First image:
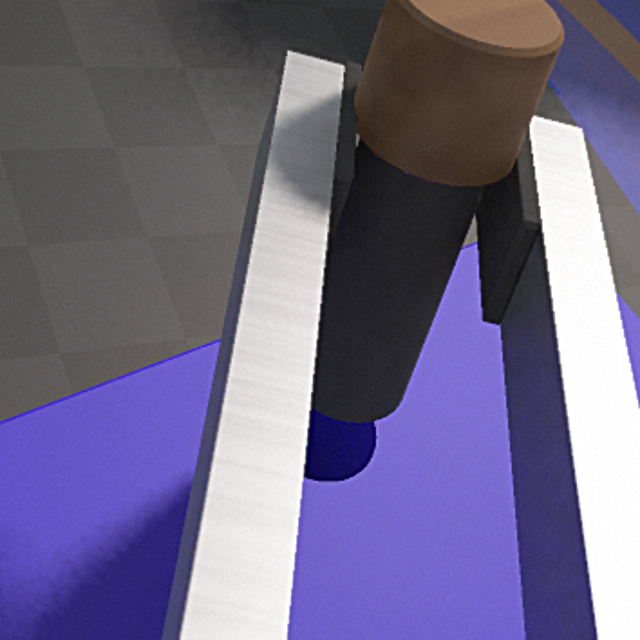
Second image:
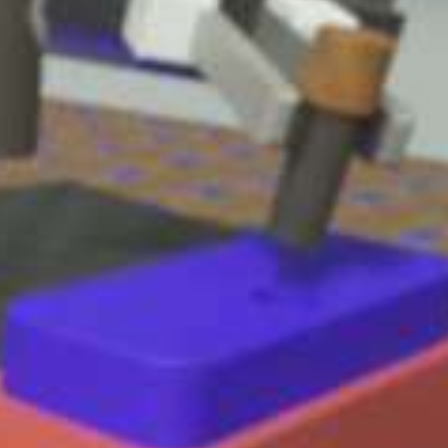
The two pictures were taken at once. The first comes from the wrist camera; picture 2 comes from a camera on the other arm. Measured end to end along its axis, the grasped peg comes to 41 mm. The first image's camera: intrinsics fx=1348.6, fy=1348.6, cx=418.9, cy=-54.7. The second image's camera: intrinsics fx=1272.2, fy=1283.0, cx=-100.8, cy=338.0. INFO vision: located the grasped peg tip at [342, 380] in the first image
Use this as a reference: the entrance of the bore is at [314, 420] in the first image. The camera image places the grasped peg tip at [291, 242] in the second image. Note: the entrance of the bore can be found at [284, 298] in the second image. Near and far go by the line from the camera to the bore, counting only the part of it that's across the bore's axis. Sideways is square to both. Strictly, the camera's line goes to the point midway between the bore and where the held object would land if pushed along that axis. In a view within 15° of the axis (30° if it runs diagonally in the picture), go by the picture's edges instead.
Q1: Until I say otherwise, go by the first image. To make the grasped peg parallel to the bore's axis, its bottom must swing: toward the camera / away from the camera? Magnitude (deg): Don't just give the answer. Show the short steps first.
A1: If it were straight, the grasped peg would be seen about 44° from end-on
It's seen about 49° from end-on
Its back end leans 49 - 44 = 5° away from the camera, so its bottom points toward the camera
Answer: away, 5°
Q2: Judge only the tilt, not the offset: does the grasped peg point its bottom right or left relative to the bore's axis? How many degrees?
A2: right, 10°
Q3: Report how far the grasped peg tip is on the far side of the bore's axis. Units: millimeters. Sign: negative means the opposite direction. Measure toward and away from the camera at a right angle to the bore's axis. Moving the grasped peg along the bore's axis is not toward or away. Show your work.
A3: The first image: bottom at [342, 380], bore at [314, 420]
The second image: bottom at [291, 242], bore at [284, 298]
Let g be the gap along the axis, d the offset away from the first image's camera, and s the offset to the right in the first image
s ≈ 0.2 mm
In the first image it looks 4.3 mm out along the axis: 0.67 g + 0.74 d = 4.3
In the second image it looks 10.8 mm out along the axis: 0.96 g - 0.27 d + 0.01 s = 10.8
Solving: g = 10.3 mm, d = -3.5 mm
Answer: -3.5
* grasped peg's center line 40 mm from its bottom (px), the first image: [478, 8]
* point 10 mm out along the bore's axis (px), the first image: [354, 356]
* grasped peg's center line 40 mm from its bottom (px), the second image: [357, 36]
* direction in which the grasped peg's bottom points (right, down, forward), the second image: [-0.16, 0.89, 0.43]
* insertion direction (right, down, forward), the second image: [-0.03, 0.95, 0.32]
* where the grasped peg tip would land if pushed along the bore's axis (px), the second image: [285, 293]
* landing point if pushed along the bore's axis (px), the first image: [300, 446]
